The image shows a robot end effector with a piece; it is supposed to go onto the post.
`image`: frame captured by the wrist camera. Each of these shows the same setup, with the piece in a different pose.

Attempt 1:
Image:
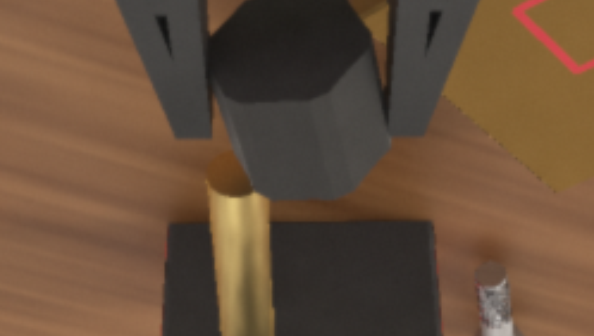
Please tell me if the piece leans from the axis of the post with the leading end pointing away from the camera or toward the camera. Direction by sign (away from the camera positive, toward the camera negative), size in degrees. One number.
-3.9
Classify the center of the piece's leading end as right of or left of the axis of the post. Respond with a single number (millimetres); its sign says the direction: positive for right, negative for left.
+9.6
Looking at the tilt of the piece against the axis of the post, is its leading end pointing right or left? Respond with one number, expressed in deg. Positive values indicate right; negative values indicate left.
+10.2
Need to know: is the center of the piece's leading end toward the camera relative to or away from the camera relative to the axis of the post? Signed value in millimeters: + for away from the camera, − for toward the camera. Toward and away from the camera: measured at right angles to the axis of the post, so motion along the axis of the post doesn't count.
-0.5
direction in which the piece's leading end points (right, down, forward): [0.21, 0.65, 0.73]
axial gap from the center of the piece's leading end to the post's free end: 6.0 mm

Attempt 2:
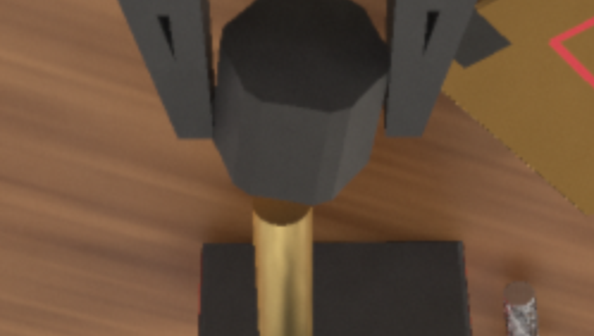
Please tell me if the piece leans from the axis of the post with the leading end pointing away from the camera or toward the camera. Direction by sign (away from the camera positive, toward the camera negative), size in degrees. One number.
-0.4
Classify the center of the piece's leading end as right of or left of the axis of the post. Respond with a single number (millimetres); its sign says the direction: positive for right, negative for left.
+1.3
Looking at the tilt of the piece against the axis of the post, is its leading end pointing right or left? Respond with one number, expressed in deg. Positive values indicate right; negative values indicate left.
-6.7
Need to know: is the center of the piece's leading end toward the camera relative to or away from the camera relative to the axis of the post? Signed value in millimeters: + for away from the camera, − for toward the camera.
+0.1
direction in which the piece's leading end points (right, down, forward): [-0.08, 0.62, 0.78]
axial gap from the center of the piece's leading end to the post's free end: 11.9 mm
